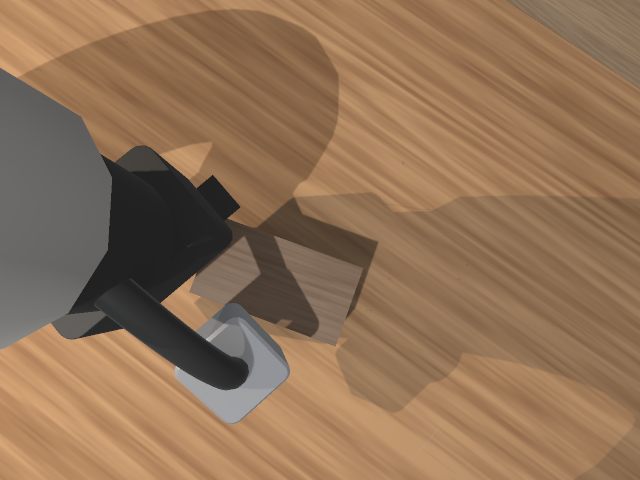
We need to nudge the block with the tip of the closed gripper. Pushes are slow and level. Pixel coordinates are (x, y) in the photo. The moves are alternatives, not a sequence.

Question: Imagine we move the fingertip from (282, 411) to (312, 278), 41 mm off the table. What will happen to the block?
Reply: It slides, and turns counterclockwise by about 40° (seen from above).

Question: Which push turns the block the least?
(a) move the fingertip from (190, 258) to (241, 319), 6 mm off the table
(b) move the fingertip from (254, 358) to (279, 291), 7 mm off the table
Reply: (b)

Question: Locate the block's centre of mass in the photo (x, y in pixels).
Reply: (280, 280)

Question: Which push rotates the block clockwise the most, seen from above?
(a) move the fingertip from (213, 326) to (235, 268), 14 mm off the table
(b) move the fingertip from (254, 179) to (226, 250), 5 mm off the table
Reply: (a)

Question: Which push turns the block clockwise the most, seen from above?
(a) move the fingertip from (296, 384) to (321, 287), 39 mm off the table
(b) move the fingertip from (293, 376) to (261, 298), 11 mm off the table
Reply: (b)
